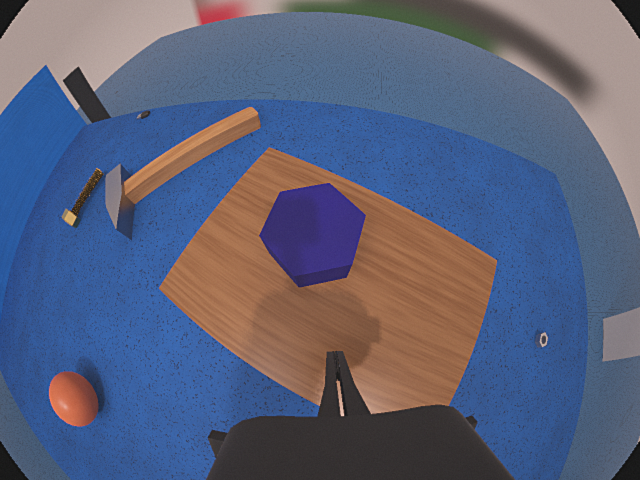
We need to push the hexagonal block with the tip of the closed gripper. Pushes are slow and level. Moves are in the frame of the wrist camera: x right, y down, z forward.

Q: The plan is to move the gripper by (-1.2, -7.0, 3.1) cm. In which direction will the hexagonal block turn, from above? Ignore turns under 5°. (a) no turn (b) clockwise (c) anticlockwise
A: a

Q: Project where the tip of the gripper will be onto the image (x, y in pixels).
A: (317, 254)

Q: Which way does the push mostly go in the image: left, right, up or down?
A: up

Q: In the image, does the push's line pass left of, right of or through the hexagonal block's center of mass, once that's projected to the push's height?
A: Through it

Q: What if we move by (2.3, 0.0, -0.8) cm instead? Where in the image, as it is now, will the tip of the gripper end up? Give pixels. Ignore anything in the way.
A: (367, 358)

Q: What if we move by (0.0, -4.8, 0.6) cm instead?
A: (335, 287)

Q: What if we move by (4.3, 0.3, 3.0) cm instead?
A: (382, 338)

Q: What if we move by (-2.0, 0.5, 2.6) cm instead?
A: (308, 345)

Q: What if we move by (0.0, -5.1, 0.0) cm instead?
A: (335, 285)

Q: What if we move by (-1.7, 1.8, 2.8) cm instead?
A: (311, 357)

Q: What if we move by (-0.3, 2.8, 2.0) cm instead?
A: (329, 372)

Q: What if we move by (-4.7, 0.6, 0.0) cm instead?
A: (269, 360)
